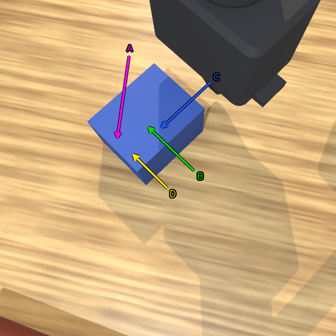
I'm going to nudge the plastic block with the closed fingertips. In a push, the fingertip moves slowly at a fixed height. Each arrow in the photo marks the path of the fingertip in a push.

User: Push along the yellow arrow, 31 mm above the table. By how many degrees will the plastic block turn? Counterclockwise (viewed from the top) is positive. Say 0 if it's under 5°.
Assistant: -23
